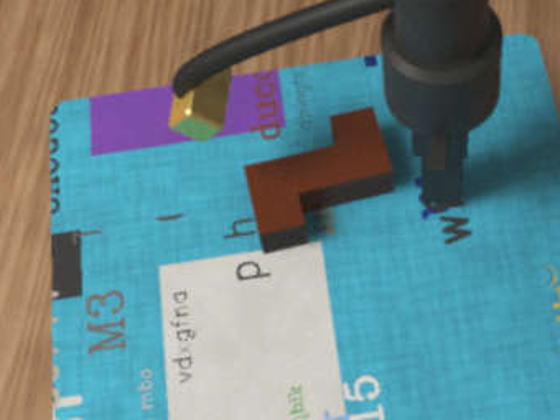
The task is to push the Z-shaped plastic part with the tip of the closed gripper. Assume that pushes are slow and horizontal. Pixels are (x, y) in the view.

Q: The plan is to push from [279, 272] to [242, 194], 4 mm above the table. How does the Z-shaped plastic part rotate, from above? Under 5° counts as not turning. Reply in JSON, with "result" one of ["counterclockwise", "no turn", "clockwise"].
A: {"result": "clockwise"}
